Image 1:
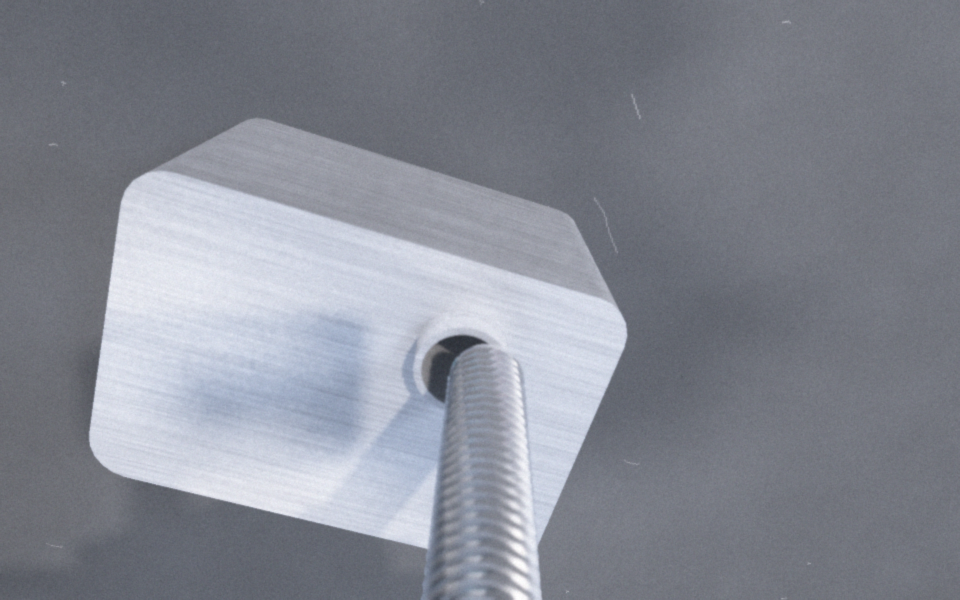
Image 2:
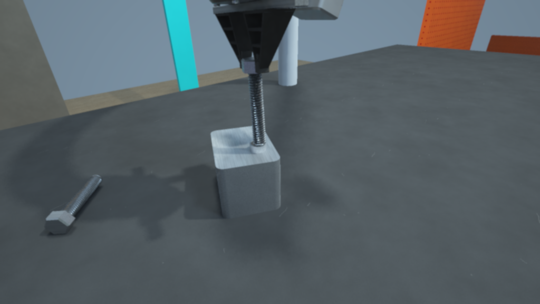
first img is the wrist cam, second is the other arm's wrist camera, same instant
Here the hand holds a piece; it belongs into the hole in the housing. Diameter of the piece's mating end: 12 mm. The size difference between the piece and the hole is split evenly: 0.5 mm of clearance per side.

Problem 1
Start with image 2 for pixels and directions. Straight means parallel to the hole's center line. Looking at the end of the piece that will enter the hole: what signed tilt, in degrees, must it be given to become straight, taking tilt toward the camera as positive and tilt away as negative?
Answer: -2°
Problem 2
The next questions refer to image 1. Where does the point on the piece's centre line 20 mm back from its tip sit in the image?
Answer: [484, 448]
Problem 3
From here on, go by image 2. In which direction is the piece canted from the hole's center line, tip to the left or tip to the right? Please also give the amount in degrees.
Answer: 1° right
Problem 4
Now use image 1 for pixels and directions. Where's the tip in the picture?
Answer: [486, 376]
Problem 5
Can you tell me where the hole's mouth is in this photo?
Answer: [461, 371]
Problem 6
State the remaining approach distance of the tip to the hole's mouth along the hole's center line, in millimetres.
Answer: 1.5 mm
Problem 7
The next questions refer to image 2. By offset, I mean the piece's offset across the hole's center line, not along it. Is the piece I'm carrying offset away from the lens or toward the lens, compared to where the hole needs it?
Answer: It's offset toward the lens.
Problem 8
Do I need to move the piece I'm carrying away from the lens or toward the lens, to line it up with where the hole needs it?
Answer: I need to move it away from the lens.
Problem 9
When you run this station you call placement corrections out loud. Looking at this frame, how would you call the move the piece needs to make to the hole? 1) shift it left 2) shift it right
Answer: 1
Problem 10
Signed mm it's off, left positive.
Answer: -1.8 mm
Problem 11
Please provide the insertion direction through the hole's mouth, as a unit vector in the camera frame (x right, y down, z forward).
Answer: [0.03, 0.88, 0.48]
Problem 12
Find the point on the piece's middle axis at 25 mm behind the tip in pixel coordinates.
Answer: [257, 117]
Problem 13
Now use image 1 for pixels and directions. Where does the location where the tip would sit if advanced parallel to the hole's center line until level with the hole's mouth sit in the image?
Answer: [486, 371]
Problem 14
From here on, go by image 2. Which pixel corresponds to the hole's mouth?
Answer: [257, 143]
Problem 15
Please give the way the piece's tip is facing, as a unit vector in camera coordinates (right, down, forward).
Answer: [0.04, 0.89, 0.45]
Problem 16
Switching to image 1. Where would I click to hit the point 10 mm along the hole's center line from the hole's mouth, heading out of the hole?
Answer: [461, 403]
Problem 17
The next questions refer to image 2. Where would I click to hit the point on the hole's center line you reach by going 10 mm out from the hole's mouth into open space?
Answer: [257, 133]
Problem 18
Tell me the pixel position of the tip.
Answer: [259, 143]
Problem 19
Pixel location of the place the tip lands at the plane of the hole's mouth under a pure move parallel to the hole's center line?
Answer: [259, 144]
